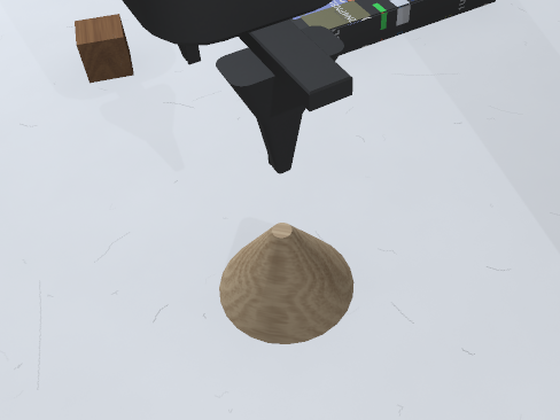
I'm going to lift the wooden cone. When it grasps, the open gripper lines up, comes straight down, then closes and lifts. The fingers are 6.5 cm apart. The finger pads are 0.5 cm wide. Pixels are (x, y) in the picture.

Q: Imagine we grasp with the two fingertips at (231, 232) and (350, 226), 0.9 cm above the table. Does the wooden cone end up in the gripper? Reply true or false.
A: false
